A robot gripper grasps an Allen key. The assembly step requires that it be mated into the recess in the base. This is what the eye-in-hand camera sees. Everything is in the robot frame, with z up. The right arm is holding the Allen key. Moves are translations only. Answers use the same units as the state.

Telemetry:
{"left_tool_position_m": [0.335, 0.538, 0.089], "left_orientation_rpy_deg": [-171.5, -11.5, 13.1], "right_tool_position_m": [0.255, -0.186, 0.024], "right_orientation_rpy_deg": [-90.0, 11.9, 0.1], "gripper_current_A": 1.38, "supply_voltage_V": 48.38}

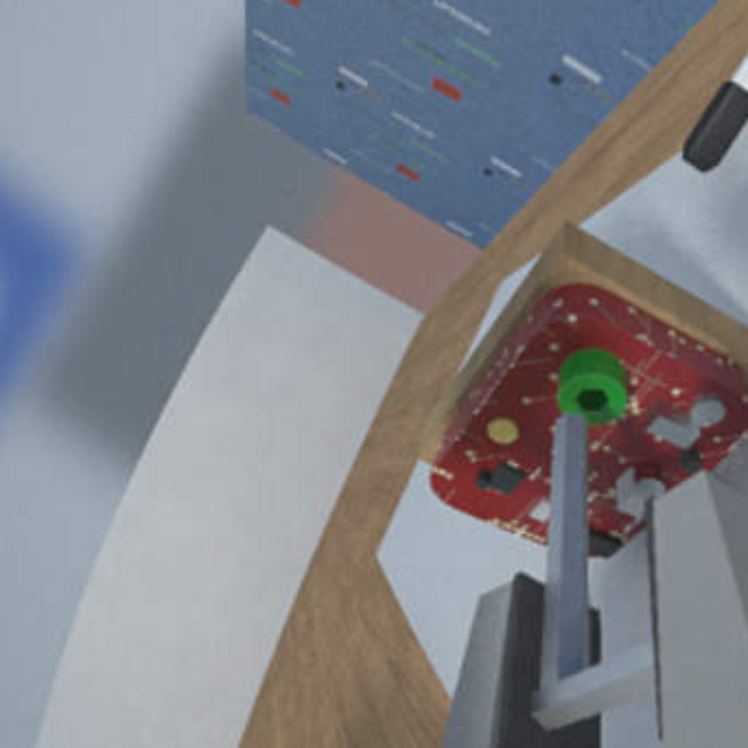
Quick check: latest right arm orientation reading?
[-90.0, 11.9, 0.1]
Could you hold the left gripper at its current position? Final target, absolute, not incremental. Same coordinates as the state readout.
[0.335, 0.538, 0.089]
